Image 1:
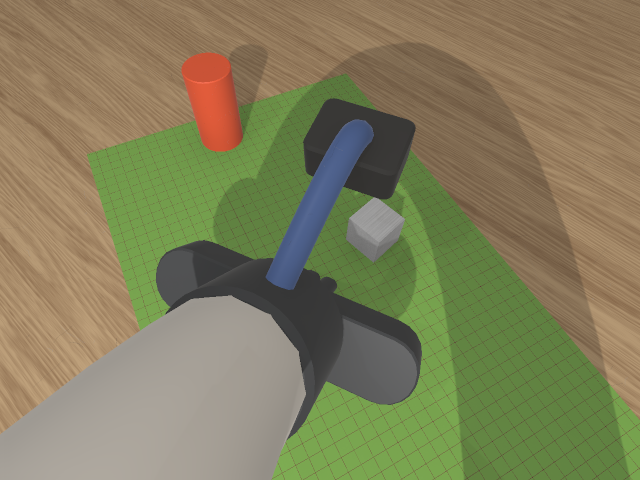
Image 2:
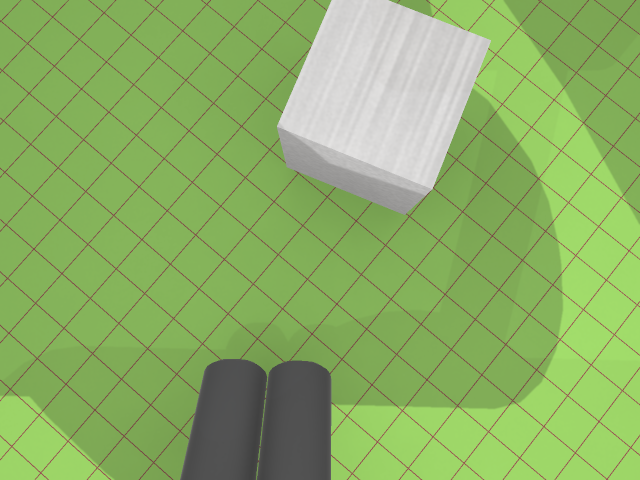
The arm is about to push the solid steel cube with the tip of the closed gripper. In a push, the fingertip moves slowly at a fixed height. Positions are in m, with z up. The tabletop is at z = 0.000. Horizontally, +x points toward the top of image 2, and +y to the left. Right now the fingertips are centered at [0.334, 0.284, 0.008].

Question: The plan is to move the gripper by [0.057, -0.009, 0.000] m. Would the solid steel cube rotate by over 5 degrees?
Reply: Yes
